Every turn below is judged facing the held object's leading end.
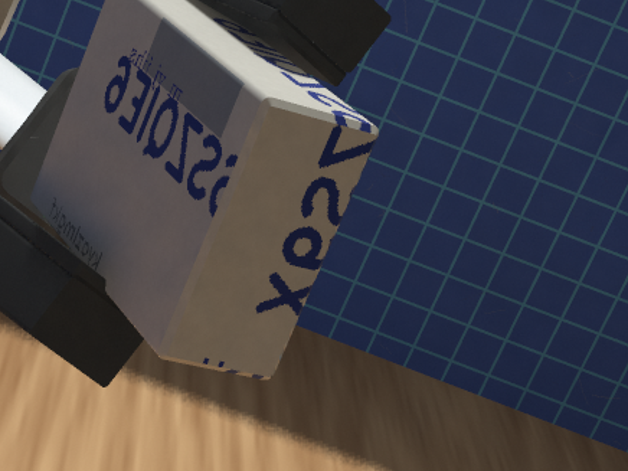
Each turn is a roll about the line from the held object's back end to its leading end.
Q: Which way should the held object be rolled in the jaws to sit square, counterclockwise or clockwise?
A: Clockwise
